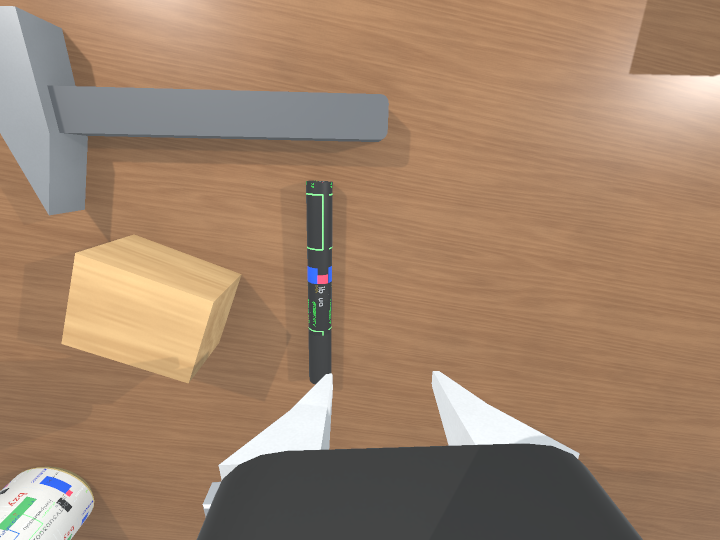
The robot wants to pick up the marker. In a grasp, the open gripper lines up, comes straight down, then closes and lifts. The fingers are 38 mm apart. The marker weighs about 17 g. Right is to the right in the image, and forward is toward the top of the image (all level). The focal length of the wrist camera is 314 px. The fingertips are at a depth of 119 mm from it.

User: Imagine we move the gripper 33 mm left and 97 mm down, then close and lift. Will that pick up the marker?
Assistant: Yes

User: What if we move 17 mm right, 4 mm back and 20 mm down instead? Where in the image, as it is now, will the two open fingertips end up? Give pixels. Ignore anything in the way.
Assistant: (373, 357) and (458, 355)

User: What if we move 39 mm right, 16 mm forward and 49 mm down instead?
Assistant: (412, 291) and (485, 290)

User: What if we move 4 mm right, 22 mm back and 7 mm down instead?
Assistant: (343, 413) and (433, 410)
